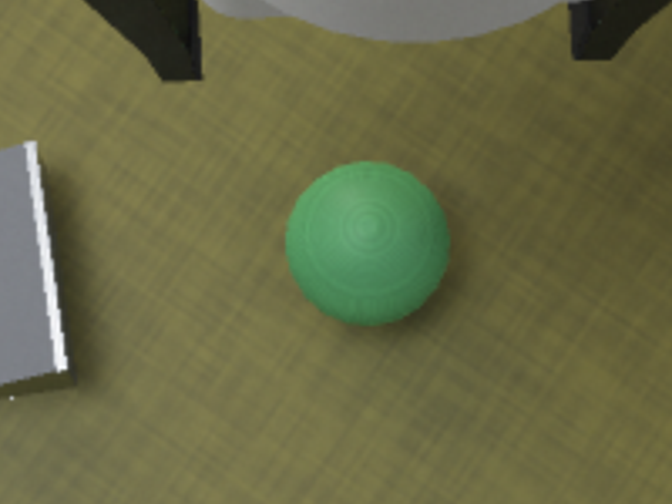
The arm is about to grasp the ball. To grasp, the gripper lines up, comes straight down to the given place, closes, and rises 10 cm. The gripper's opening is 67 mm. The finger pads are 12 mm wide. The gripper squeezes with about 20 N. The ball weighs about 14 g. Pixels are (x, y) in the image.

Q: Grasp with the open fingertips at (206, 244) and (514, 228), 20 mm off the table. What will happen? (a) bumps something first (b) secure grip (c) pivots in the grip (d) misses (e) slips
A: b
